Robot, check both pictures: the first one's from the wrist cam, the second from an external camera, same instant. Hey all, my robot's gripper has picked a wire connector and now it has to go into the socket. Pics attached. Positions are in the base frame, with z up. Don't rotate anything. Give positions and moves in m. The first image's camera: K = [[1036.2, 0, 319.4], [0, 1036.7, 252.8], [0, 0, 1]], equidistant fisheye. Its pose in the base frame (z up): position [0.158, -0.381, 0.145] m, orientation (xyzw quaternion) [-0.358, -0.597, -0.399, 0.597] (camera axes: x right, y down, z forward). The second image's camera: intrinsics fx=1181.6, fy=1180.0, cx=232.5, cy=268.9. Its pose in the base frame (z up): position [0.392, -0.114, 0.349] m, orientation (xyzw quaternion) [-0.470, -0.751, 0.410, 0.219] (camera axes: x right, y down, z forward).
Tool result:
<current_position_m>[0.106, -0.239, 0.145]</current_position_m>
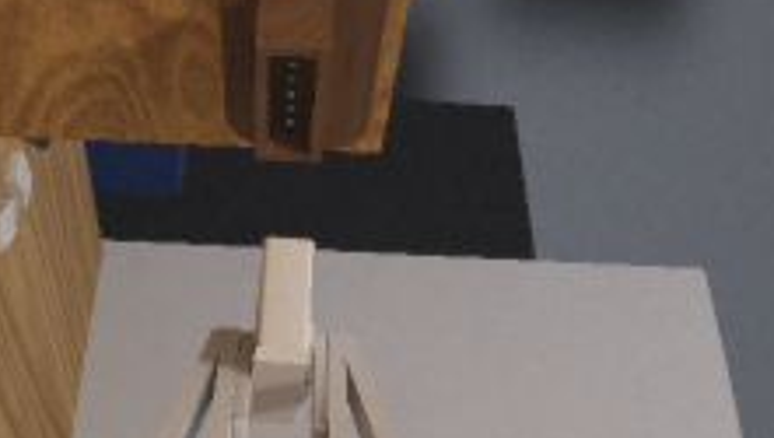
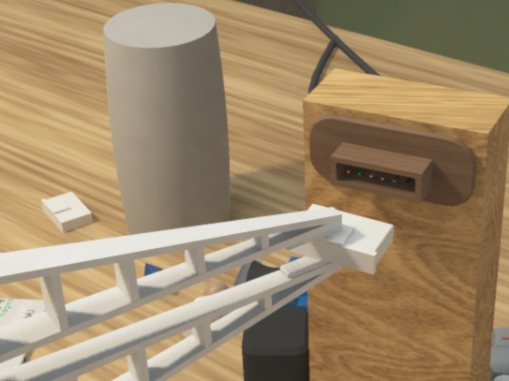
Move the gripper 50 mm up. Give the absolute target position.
[0.106, -0.239, 0.195]
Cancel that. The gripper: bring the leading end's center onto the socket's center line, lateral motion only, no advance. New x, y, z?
[0.106, -0.242, 0.145]
